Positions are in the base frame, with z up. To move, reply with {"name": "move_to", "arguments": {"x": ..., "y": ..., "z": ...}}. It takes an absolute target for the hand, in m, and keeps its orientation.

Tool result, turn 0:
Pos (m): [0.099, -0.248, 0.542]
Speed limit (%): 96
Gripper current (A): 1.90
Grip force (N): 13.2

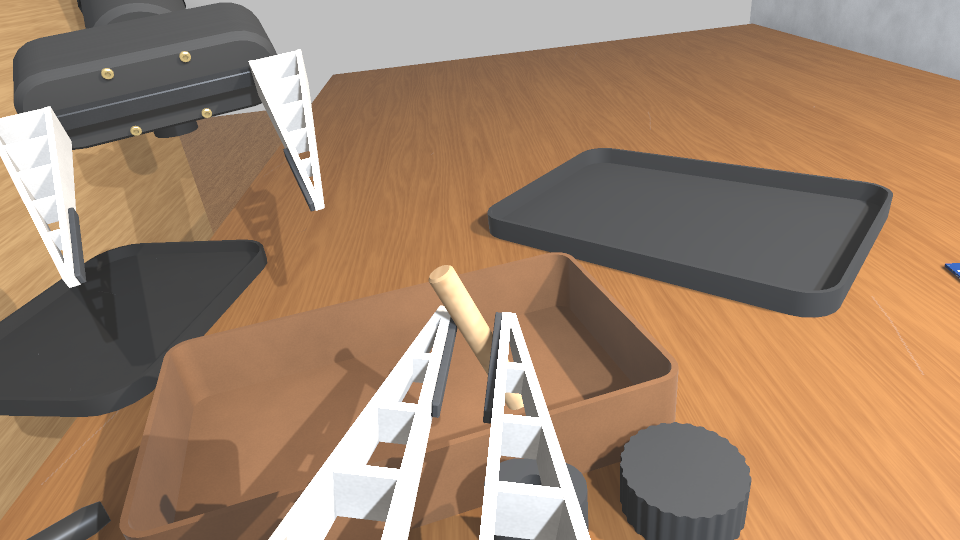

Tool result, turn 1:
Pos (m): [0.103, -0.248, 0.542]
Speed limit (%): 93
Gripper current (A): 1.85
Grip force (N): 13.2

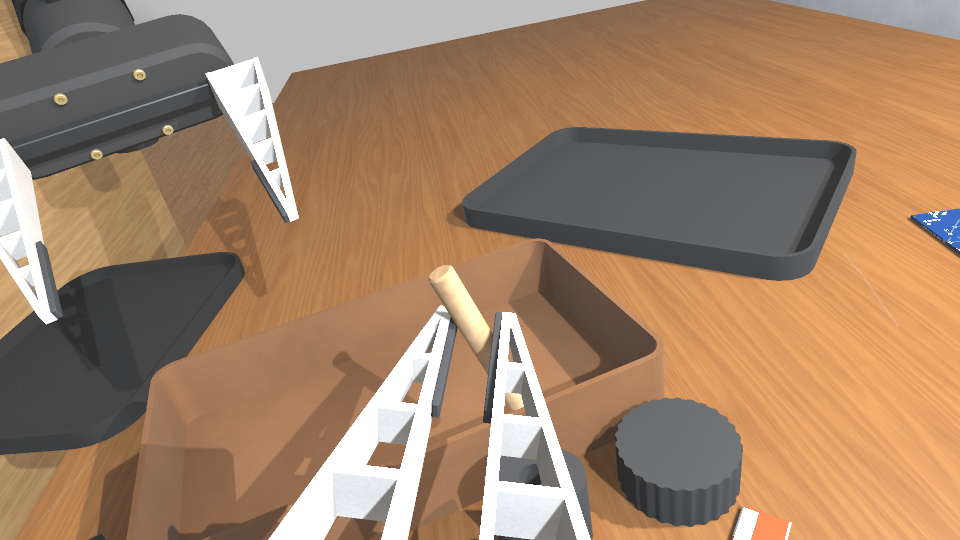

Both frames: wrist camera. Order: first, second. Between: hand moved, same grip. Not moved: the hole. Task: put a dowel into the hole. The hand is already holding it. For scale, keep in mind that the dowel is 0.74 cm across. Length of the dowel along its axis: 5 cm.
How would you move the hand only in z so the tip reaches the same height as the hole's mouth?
{"name": "move_to", "arguments": {"x": 0.103, "y": -0.248, "z": 0.510}}
